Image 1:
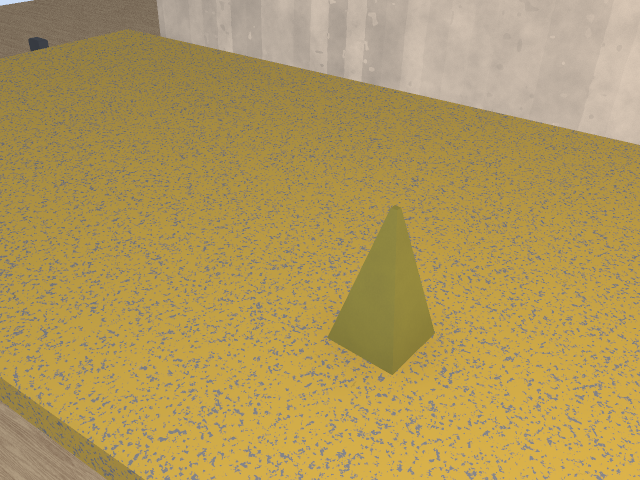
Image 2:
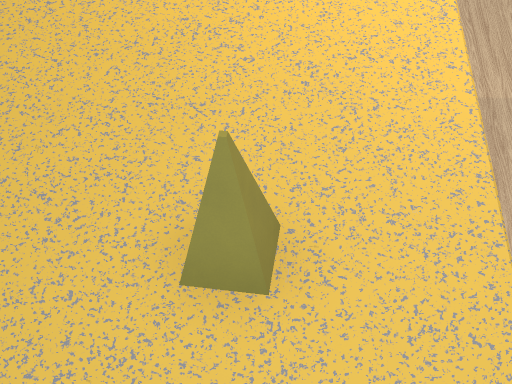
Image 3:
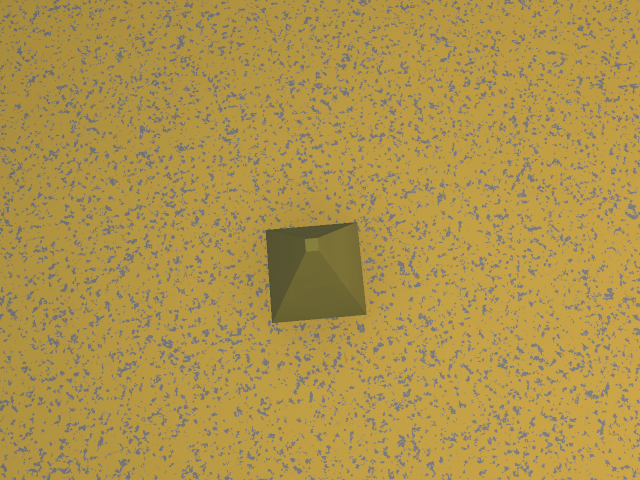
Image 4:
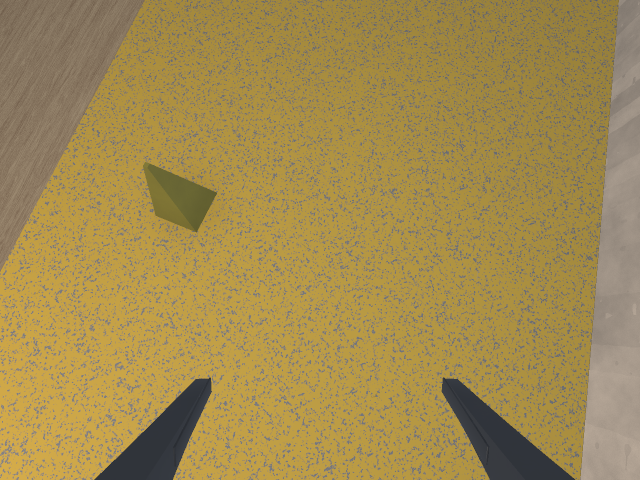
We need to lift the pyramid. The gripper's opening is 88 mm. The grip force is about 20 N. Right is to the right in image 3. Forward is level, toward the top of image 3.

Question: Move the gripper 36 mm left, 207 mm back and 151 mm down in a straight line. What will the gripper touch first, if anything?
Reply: Nothing
